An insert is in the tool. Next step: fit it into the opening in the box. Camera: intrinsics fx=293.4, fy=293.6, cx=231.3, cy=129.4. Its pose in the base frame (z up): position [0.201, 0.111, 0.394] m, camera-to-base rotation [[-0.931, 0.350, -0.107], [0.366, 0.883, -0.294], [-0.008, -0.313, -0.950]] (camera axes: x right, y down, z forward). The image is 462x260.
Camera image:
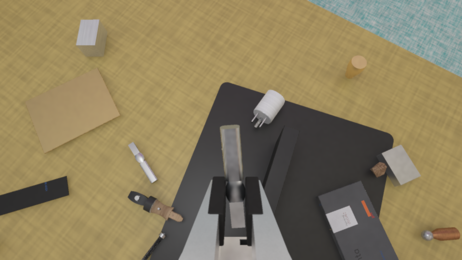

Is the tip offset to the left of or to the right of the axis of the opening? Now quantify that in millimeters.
Left, 5.4 mm
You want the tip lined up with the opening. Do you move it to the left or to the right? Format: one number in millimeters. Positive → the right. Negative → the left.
5.4
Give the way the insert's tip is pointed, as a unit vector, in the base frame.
[0.21, 0.75, -0.62]
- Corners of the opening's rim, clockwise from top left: [240, 239], [253, 239], [253, 244], [240, 244]
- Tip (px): [238, 225]
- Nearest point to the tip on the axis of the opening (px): [247, 224]
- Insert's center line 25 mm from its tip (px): [235, 190]
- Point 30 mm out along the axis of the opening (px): [247, 201]
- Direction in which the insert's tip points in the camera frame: [0.08, 0.93, 0.35]
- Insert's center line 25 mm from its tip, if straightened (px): [238, 190]
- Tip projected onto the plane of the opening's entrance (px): [238, 243]
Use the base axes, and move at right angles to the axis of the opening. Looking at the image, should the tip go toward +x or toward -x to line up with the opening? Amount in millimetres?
-x, 5.3 mm
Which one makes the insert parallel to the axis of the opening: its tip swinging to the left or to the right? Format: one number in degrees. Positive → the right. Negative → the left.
-5
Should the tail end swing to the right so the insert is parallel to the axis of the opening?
Yes
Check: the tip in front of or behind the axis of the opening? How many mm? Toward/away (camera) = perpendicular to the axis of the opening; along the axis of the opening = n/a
In front, 1.3 mm
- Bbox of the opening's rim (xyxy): [240, 239, 253, 244]
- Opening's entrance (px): [246, 242]
